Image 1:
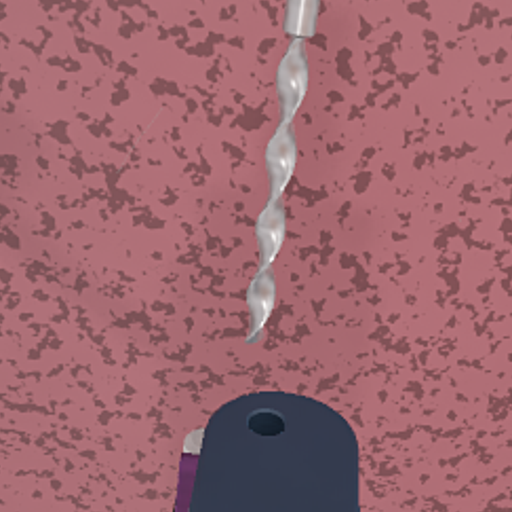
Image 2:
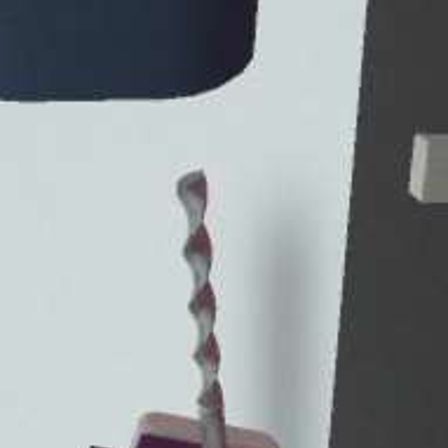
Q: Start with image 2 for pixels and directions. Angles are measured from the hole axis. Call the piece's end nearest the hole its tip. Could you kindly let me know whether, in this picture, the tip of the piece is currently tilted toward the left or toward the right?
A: The tip is tilted toward the left.
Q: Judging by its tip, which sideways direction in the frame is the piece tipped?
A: Left
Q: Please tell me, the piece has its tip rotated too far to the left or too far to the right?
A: Too far to the left.
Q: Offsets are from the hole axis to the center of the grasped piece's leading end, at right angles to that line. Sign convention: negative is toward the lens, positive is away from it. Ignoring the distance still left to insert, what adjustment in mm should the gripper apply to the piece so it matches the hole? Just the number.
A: 2.6
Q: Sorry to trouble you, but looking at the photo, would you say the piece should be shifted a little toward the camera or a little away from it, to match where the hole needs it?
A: away
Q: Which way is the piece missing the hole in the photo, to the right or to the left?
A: It's missing it to the right.
